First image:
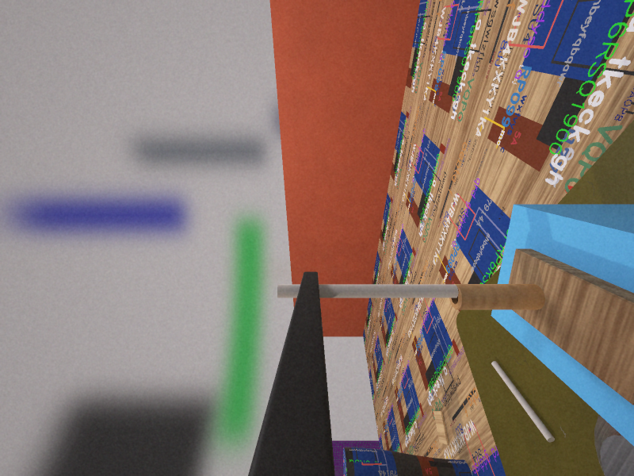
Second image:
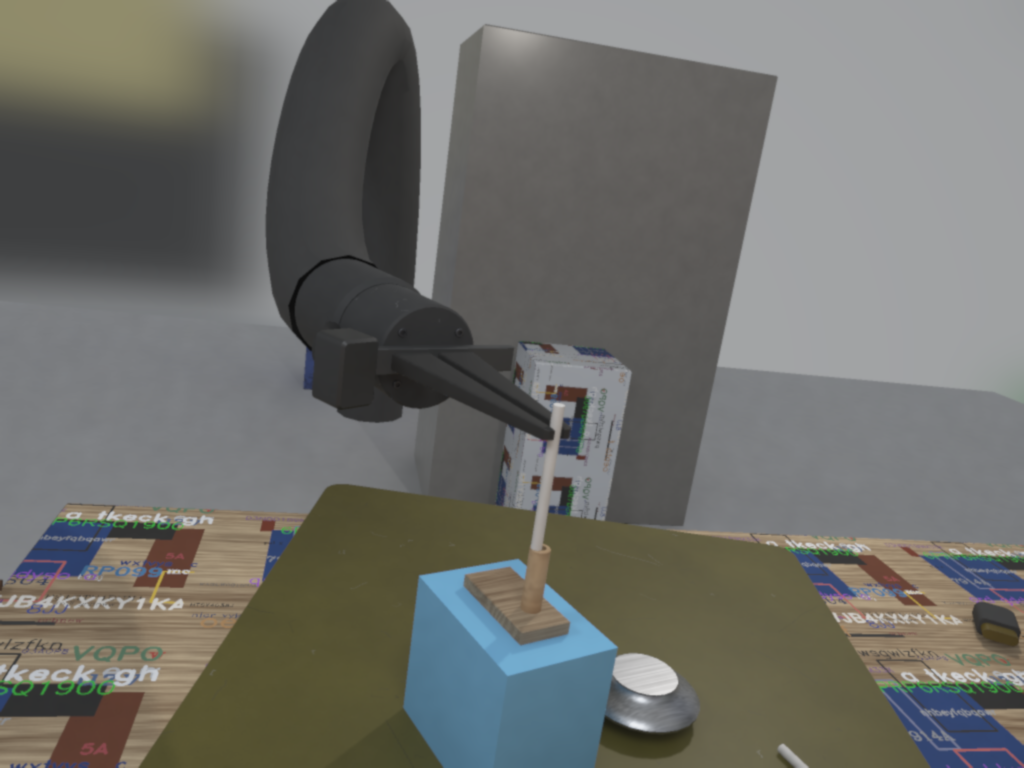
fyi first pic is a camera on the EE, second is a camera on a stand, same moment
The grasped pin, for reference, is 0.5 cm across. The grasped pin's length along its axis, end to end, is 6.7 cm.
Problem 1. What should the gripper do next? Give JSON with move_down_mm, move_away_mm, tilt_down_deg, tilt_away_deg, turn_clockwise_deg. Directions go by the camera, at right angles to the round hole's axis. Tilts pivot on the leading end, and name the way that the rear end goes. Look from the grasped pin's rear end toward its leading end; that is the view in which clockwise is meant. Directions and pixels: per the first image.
{"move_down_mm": 2.0, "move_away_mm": 1.0, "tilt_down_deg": 0, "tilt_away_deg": 0, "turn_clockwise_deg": 0}
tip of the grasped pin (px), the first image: (454, 291)
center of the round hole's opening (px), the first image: (454, 296)
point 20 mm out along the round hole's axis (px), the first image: (401, 296)
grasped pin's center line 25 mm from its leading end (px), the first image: (388, 291)
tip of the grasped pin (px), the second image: (536, 548)
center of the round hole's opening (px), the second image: (540, 547)
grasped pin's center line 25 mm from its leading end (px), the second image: (544, 496)
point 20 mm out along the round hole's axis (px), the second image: (547, 506)
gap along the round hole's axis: 0.1 mm
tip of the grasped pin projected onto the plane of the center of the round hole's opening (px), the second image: (536, 548)
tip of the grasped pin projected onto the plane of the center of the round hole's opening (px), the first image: (455, 291)
